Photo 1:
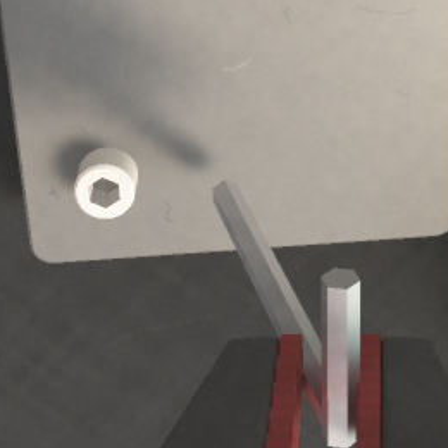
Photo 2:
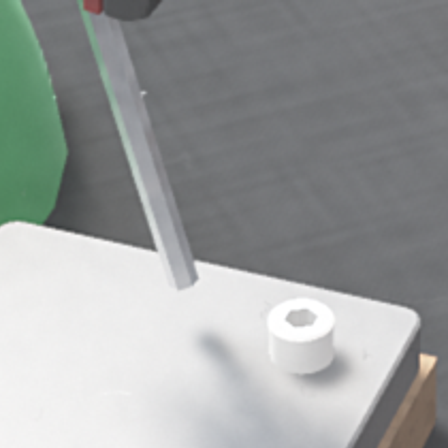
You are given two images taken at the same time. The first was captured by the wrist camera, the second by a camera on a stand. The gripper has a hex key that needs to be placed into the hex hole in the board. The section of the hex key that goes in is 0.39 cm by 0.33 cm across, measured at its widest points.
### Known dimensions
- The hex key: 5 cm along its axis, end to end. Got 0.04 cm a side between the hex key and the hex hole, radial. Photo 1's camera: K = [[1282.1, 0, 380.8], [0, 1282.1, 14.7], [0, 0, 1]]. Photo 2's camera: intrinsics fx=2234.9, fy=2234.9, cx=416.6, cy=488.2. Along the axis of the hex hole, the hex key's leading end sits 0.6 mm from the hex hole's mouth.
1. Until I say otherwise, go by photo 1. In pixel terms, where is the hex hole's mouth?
(104, 193)
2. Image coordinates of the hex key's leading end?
(224, 191)
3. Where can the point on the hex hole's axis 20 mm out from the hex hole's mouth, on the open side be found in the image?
(86, 271)
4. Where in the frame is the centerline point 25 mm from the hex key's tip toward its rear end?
(276, 294)
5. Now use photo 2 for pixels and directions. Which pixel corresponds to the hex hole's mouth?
(301, 317)
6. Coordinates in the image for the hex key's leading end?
(184, 284)
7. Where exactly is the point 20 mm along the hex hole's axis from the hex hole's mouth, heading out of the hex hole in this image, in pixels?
(296, 183)
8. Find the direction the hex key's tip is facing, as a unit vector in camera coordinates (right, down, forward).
[0.21, 0.80, 0.56]
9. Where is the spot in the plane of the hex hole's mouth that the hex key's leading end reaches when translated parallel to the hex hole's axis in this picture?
(185, 287)
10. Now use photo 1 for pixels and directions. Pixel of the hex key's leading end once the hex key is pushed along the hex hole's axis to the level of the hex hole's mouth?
(224, 190)
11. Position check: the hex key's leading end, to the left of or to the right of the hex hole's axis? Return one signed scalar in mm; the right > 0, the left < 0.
15.7
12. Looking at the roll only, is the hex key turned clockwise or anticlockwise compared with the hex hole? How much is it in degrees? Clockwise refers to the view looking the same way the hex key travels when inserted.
1 degree clockwise
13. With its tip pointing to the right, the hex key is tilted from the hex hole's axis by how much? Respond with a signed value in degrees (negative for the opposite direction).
-15
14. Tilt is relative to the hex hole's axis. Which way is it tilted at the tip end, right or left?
left
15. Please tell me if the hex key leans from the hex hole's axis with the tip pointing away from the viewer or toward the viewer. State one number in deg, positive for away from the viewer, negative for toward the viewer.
0
